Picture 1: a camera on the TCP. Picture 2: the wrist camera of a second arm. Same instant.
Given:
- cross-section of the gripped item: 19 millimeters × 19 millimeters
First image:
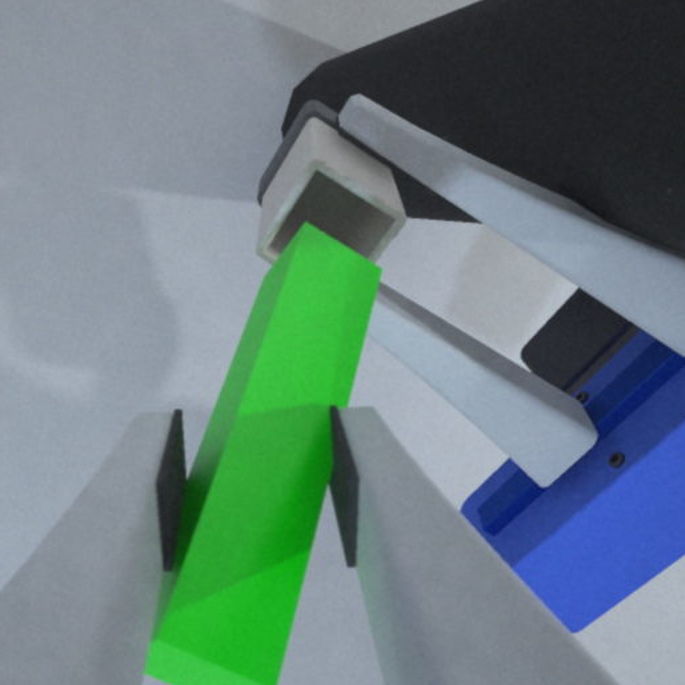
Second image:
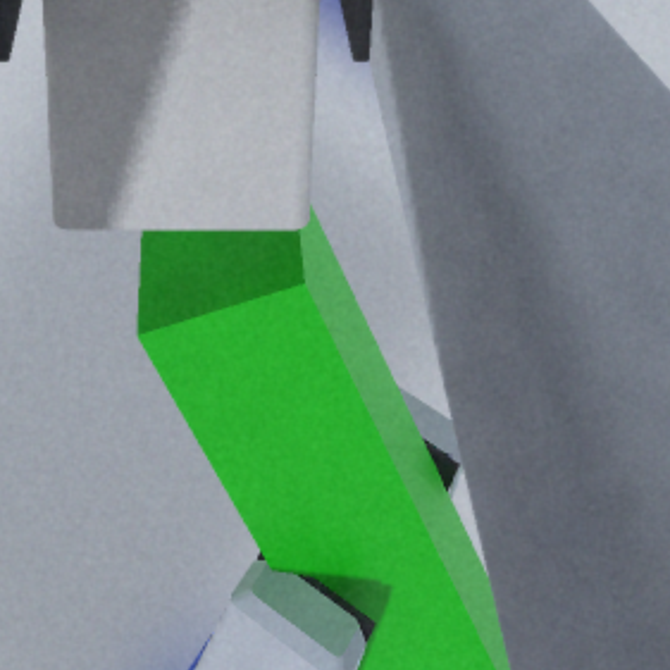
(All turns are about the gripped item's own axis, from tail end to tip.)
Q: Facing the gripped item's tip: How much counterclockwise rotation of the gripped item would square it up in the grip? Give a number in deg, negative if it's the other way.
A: -27.7
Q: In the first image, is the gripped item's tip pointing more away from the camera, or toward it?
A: Away
